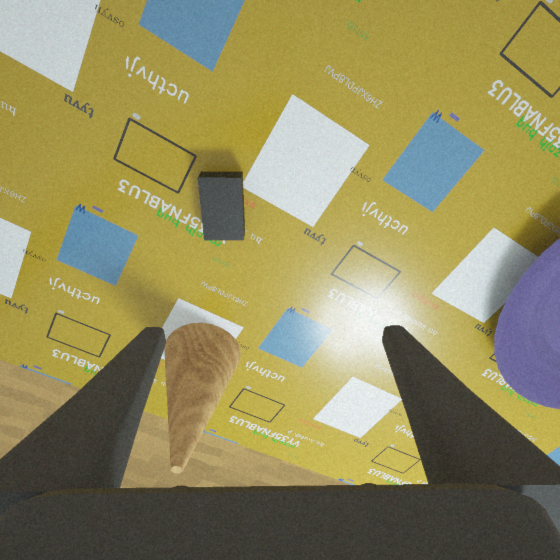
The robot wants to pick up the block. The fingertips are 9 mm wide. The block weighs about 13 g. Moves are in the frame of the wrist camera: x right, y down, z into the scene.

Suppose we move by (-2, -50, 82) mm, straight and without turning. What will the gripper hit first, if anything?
Nothing
